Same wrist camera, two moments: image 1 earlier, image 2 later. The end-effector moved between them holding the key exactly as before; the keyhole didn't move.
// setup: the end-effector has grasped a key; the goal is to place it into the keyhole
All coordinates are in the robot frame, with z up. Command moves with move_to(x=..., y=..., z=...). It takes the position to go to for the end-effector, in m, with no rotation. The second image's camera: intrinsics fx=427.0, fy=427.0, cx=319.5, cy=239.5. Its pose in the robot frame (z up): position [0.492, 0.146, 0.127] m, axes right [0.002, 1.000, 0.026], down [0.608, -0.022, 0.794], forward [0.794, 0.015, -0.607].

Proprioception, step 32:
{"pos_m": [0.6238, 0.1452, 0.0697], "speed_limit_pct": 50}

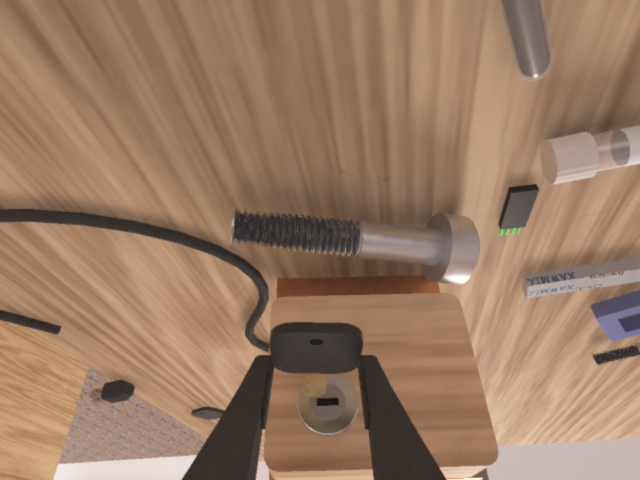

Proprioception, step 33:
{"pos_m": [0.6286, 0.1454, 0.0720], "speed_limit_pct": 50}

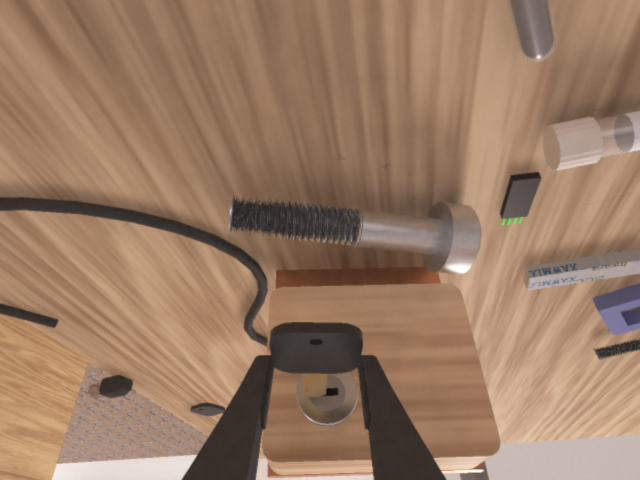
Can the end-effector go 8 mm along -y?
move_to(x=0.6286, y=0.1374, z=0.0720)
